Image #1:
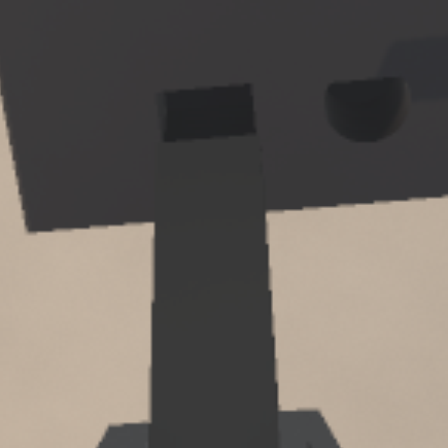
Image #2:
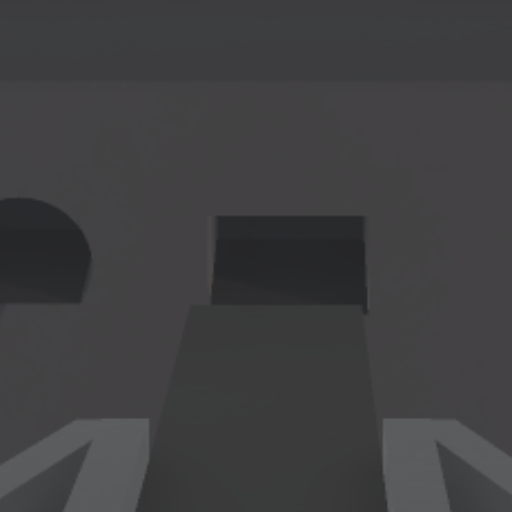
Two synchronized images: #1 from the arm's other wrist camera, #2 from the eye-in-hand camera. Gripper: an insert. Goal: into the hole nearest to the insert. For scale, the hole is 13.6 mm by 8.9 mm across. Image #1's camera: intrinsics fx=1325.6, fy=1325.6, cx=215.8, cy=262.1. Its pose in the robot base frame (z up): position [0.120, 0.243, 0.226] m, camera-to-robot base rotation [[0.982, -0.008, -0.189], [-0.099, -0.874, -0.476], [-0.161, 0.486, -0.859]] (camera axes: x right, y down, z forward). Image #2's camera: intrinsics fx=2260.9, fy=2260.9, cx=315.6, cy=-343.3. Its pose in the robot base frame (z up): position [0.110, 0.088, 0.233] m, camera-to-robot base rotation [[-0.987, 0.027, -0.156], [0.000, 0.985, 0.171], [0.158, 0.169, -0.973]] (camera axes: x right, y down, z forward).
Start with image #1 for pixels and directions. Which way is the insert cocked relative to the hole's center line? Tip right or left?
left
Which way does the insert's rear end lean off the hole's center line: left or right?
right
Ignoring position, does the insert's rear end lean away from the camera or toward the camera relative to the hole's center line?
away
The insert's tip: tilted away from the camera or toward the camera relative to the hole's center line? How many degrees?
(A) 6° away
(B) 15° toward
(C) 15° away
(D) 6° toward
B
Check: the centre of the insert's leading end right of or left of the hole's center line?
right
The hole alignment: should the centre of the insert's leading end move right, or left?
left
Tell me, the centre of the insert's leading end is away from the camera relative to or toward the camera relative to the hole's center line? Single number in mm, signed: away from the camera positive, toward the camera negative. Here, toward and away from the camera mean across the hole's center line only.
-1
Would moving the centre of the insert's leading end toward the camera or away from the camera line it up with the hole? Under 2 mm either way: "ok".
ok
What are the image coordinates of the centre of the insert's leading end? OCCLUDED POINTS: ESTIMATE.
(210, 160)
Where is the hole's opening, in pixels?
(206, 117)
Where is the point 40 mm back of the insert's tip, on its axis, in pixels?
(216, 393)
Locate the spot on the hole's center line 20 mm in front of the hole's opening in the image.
(204, 177)
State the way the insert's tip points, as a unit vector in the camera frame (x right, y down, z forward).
[-0.02, -0.69, 0.72]
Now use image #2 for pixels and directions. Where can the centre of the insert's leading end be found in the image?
(276, 359)
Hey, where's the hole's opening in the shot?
(288, 265)
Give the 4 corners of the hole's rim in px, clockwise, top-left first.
(208, 215), (368, 215), (368, 314), (208, 314)
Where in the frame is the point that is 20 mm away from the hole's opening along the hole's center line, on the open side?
(285, 380)
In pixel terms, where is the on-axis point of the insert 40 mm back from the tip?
(267, 500)
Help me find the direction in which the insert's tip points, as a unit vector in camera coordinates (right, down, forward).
[0.00, 0.10, 1.00]
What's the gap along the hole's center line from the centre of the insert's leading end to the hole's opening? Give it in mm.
16 mm
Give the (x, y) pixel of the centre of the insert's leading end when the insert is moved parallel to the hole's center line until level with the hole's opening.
(279, 270)
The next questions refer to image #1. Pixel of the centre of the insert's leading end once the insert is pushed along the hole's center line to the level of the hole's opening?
(211, 114)
